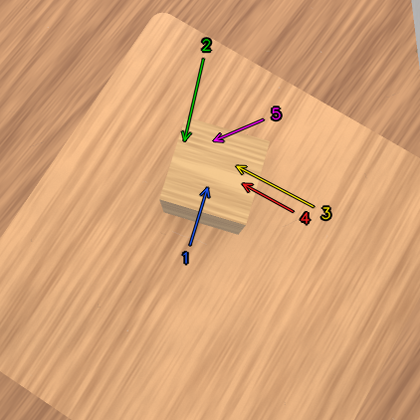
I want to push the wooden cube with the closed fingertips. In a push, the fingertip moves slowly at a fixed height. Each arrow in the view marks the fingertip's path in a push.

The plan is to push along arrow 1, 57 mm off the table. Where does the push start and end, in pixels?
From (190, 244) to (207, 188)

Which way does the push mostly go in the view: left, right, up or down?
up

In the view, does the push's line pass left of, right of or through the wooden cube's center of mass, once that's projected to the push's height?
Through it

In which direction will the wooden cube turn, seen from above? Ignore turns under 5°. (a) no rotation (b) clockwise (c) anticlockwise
a
